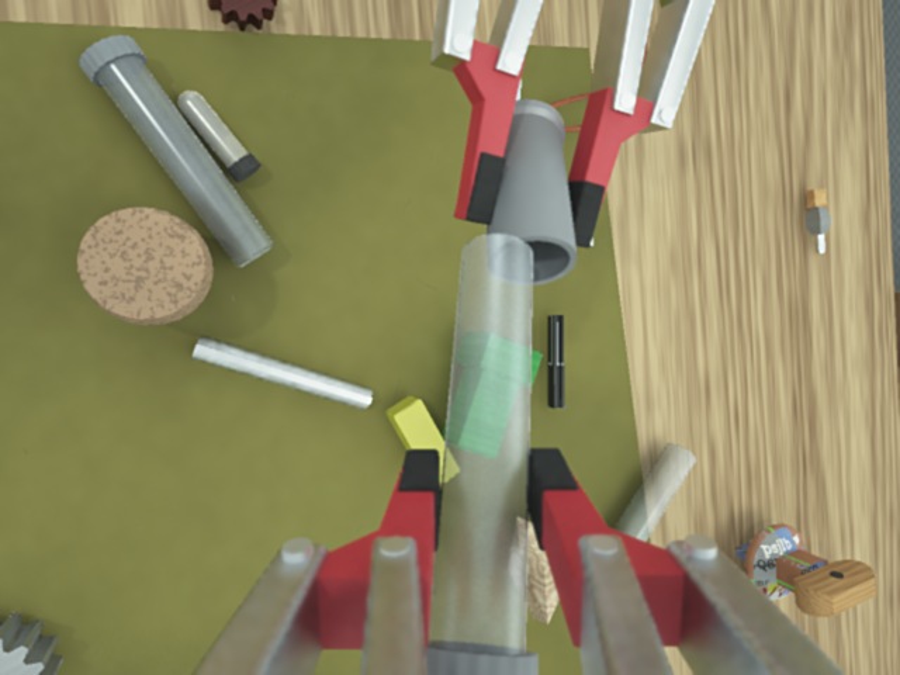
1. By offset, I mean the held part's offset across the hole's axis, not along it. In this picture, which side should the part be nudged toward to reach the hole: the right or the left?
It should be nudged toward the right.
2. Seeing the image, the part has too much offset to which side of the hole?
The left
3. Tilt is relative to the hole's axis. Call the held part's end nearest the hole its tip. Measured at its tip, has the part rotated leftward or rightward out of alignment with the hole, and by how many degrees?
Rightward, 5.1°
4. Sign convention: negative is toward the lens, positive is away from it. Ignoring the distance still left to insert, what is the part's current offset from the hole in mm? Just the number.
-9.5
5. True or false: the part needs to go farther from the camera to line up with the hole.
True
